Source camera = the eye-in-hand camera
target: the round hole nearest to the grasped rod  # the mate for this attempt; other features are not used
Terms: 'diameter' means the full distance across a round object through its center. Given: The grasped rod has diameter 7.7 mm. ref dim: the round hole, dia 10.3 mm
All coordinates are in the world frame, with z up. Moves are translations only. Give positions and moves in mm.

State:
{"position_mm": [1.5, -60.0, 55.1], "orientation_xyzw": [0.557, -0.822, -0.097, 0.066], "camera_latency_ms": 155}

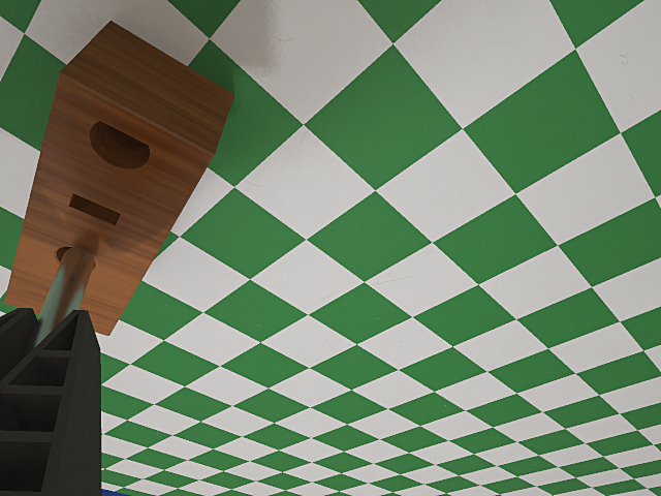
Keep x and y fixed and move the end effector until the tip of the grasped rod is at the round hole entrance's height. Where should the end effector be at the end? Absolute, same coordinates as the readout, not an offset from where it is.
[1.5, -60.0, 54.8]
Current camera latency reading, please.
155 ms
